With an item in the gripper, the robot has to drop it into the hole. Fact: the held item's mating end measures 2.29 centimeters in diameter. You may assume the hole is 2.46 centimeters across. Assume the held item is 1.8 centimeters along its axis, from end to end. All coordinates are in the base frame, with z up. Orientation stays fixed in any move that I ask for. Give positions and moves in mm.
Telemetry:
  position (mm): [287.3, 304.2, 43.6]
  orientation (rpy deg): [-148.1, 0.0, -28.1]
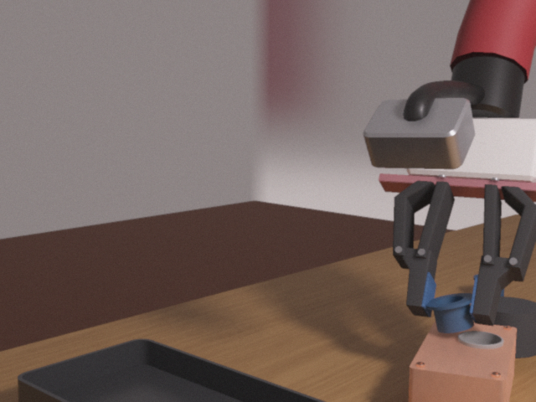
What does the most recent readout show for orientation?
[-148.1, 0.0, -28.1]
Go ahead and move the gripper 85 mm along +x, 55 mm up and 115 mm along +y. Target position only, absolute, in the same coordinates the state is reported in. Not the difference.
[372.3, 419.2, 98.6]
